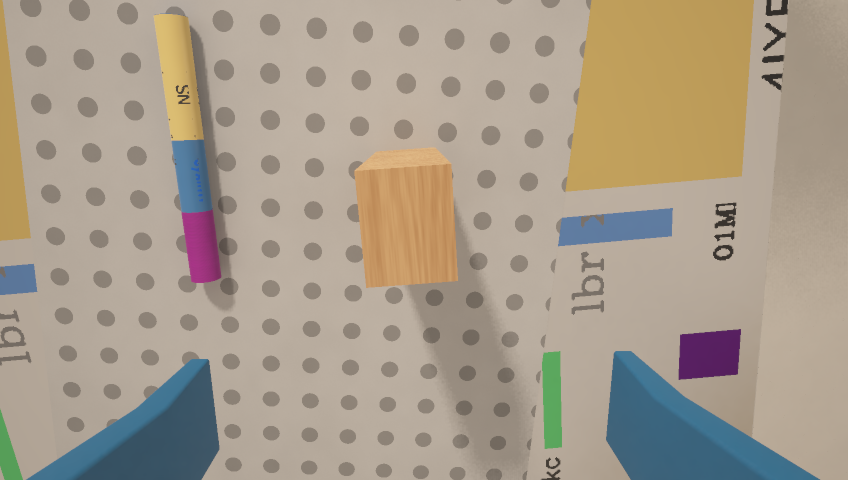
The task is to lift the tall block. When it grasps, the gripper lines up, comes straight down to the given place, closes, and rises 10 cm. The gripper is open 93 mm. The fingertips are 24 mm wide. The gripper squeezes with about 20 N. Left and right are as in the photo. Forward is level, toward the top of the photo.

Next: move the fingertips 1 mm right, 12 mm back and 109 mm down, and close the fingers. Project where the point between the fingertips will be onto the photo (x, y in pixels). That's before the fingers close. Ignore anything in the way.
(415, 293)

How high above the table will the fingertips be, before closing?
70 mm

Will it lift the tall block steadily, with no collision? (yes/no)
no
